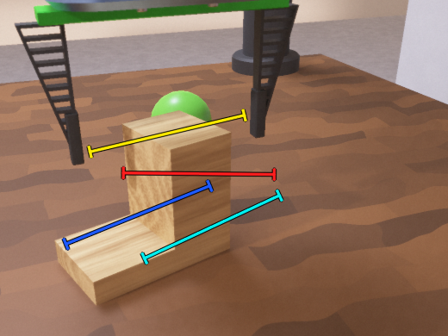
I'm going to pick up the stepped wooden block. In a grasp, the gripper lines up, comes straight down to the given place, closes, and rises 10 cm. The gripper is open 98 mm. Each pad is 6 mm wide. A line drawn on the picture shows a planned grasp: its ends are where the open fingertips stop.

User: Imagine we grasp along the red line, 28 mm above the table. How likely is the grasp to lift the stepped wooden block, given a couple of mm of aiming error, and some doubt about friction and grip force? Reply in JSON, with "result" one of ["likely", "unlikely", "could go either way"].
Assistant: {"result": "unlikely"}
